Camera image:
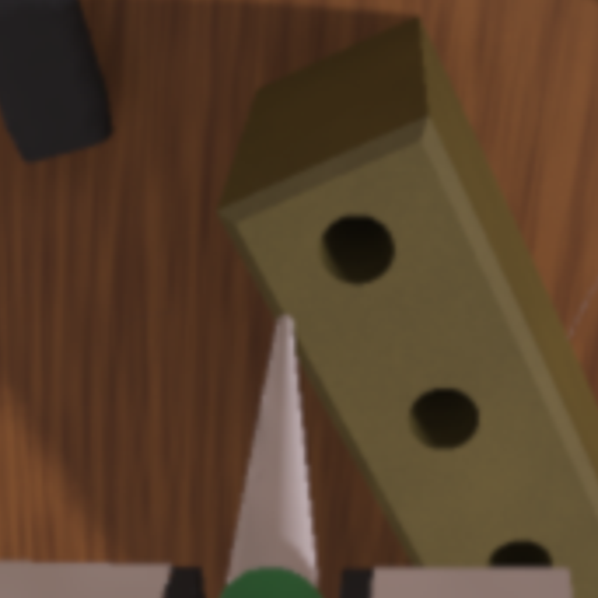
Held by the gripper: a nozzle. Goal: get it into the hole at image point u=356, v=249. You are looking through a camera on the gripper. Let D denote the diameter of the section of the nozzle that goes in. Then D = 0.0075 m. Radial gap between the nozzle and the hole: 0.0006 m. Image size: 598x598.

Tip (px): (284, 321)
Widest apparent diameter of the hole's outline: 76 px
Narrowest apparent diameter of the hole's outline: 70 px
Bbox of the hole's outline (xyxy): [318, 214, 395, 284]
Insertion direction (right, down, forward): [-0.01, -0.49, 0.87]
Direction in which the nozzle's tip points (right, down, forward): [-0.06, -0.49, 0.87]
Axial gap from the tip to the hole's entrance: 7 mm
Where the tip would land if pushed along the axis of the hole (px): (288, 295)
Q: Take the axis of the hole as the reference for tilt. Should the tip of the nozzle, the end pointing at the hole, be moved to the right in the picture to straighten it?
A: Yes
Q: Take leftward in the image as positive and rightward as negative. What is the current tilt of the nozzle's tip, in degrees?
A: 2.6°
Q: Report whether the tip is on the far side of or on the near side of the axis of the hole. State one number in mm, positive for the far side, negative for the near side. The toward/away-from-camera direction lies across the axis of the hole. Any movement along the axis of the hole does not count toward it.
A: 7
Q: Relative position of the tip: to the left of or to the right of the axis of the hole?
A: Left
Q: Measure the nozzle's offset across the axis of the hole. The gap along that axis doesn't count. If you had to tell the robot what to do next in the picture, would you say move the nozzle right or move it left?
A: I'd say move it right.
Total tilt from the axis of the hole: 2.6°
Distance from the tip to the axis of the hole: 10 mm
